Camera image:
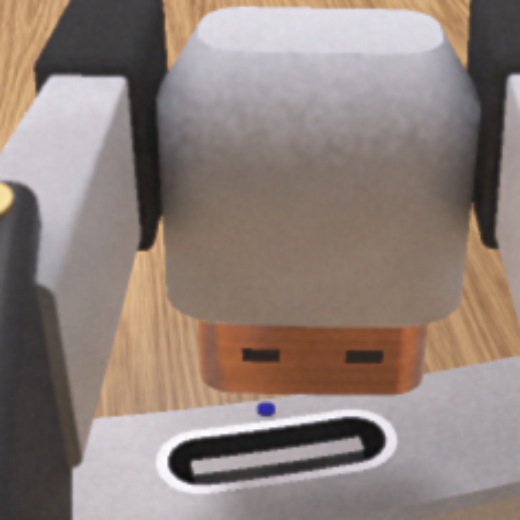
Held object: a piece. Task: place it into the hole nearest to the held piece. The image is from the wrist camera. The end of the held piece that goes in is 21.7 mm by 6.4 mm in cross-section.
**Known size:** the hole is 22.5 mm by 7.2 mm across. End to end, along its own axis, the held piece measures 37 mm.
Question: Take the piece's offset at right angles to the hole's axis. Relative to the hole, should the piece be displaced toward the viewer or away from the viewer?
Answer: Toward the viewer
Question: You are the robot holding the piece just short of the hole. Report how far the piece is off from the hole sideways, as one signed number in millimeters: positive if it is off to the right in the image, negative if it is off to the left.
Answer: +3.5 mm
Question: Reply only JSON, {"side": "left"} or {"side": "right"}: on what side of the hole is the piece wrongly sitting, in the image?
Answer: {"side": "right"}
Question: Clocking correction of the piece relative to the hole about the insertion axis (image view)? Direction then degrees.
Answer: CCW 13 deg
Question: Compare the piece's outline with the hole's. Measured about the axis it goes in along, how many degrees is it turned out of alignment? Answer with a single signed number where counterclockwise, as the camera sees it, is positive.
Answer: -13 degrees
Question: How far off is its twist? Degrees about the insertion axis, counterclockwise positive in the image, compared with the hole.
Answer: -13
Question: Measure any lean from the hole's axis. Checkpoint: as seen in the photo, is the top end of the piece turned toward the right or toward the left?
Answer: right
